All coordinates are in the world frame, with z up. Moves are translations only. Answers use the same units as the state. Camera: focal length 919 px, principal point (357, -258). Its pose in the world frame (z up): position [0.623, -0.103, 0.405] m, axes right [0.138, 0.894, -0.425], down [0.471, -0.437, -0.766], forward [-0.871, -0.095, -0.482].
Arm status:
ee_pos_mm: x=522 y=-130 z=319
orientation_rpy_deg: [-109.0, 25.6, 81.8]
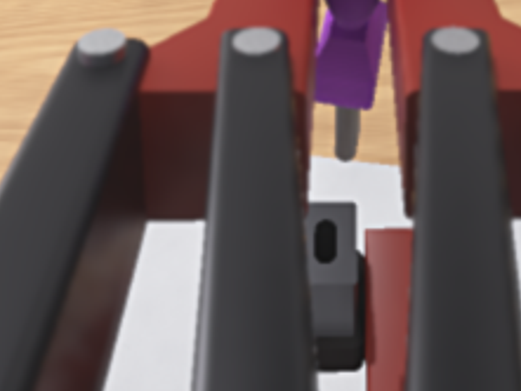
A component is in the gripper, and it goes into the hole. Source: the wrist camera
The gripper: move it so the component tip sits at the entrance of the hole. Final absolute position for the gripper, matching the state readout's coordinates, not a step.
x=523 y=-144 z=300
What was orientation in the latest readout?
[-109.0, 25.6, 81.8]
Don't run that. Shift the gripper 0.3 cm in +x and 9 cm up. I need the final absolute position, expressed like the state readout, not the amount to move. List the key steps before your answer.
Now at x=522 y=-130 z=319
Move by x=3 y=0 z=90
x: 522 + 3 = 525
y: -130 + 0 = -130
z: 319 + 90 = 409
So: x=525 y=-130 z=409
